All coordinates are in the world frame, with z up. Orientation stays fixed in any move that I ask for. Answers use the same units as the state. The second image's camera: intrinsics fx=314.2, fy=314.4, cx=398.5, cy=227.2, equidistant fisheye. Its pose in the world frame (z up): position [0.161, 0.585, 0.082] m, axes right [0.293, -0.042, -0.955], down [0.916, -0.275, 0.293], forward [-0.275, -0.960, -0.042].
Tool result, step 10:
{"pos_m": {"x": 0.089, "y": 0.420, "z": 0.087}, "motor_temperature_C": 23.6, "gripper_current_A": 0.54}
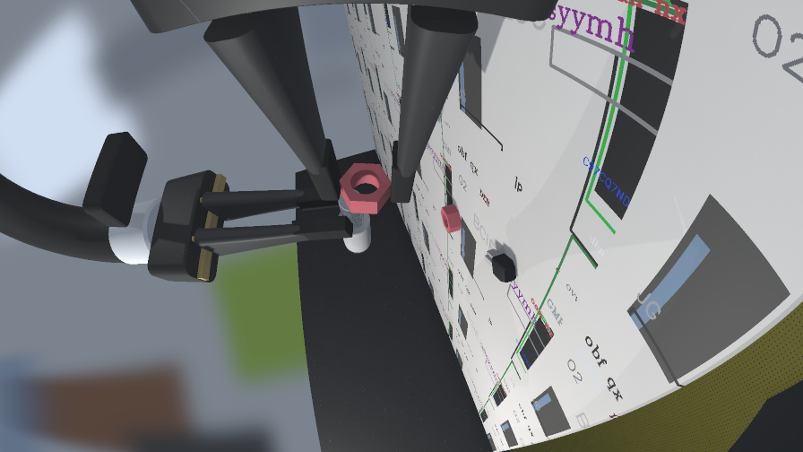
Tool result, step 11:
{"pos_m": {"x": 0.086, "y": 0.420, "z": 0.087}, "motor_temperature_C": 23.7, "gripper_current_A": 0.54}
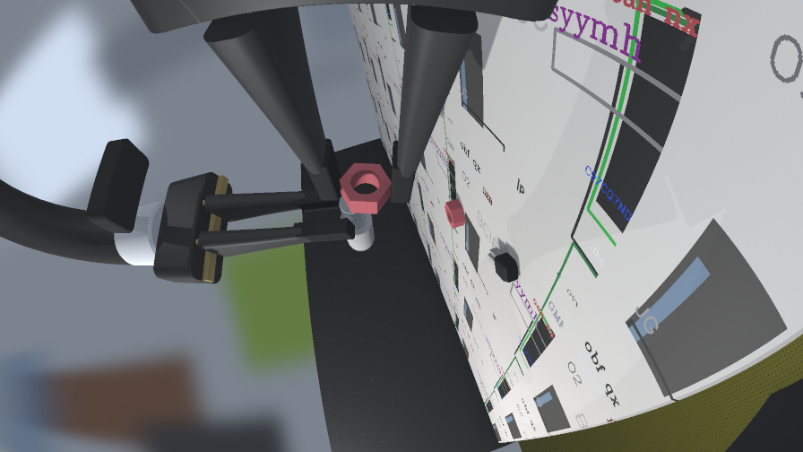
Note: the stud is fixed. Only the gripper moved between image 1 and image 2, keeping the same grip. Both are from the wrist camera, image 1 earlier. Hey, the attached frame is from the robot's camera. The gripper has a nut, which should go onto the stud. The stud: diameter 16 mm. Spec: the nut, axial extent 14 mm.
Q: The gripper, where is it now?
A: {"x": 0.086, "y": 0.420, "z": 0.087}

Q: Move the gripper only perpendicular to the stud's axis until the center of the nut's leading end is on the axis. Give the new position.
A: {"x": 0.083, "y": 0.421, "z": 0.097}
